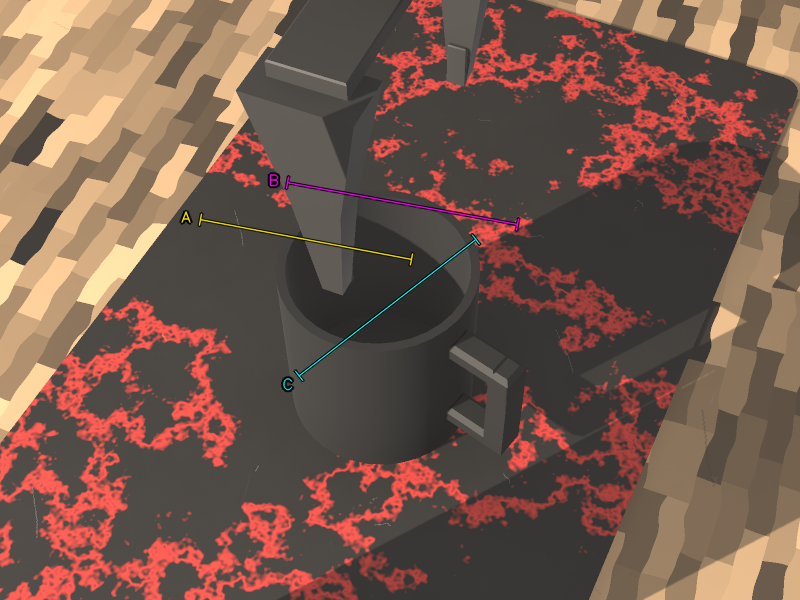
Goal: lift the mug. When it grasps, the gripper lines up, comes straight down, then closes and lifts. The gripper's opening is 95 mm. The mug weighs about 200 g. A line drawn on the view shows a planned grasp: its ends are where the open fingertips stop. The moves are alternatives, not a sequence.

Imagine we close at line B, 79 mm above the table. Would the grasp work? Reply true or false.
false

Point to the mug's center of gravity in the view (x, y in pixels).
[392, 346]

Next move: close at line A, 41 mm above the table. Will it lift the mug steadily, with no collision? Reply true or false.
false
